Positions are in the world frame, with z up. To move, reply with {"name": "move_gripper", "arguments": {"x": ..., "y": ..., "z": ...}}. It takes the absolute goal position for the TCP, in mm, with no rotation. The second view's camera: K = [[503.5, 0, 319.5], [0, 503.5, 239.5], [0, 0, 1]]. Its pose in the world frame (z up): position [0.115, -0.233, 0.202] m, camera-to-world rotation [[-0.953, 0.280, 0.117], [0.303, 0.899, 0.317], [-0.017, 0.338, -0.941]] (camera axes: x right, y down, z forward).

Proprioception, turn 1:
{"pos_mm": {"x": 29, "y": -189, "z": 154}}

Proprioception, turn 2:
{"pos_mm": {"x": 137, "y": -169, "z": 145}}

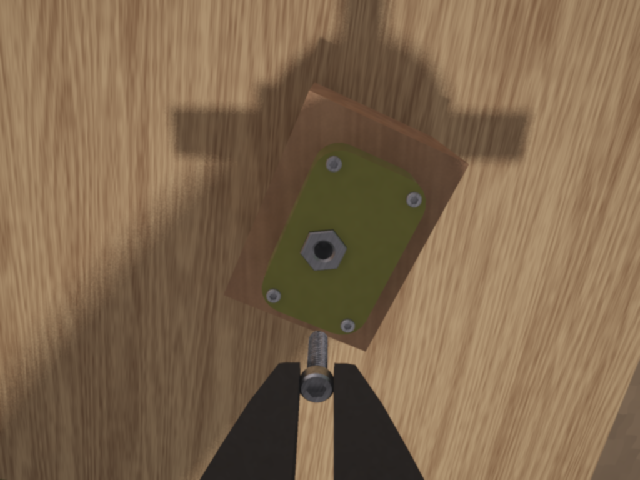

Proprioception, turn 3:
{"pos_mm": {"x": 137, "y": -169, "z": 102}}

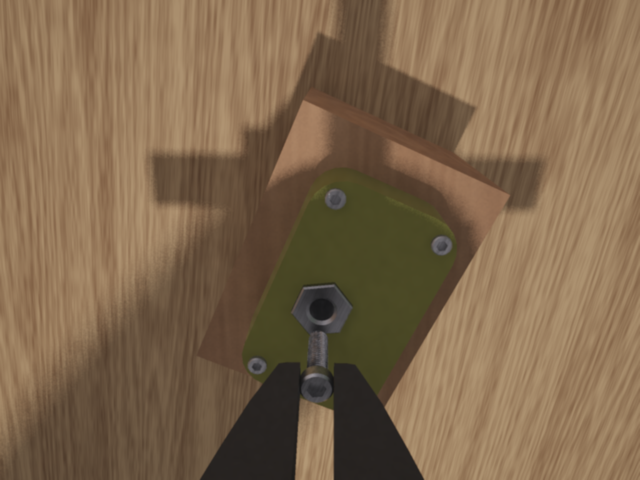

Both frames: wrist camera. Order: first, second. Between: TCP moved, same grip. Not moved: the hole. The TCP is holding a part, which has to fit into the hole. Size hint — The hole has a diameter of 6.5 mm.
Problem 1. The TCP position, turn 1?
{"x": 29, "y": -189, "z": 154}
